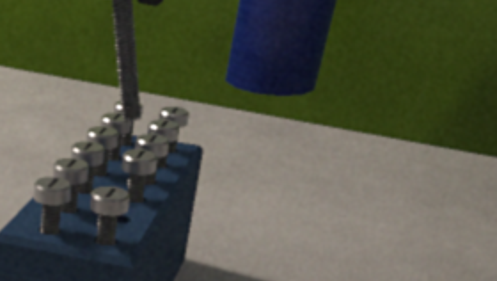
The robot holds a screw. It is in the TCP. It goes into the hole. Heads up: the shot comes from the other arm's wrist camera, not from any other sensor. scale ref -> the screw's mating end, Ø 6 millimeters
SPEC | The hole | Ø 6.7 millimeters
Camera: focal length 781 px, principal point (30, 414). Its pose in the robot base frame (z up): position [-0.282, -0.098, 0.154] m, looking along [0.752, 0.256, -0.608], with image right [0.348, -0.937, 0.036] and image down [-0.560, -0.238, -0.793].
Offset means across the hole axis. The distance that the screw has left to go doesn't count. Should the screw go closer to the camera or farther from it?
Closer

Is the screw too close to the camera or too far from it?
Too far

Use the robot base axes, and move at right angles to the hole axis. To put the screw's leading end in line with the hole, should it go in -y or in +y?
-y

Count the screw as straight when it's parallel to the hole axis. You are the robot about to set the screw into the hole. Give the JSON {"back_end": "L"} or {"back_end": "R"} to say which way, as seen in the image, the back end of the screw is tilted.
{"back_end": "L"}

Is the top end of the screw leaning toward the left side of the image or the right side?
Left side

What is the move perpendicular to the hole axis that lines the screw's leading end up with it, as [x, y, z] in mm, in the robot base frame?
[-3.2, -1.0, 0.0]

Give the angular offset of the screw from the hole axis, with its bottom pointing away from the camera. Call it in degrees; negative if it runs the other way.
3

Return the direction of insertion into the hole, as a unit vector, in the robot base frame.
[0.00, 0.00, -1.00]

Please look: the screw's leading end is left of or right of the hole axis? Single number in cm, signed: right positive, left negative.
0.0
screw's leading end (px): (131, 117)
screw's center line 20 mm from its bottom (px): (126, 48)
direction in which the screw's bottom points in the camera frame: [0.16, 0.77, 0.62]
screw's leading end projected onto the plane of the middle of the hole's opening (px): (120, 214)
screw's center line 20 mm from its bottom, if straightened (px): (139, 46)
